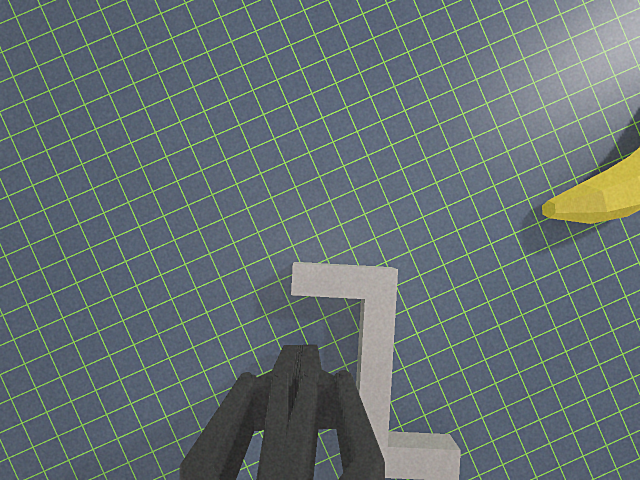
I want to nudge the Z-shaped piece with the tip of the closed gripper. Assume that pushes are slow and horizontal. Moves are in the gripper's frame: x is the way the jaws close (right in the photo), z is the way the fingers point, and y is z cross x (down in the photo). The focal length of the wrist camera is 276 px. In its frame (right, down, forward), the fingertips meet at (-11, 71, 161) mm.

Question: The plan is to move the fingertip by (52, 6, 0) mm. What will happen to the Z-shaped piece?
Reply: It slides along with almost no turn.

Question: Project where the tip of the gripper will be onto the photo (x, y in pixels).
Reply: (389, 368)

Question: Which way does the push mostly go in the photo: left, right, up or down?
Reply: right
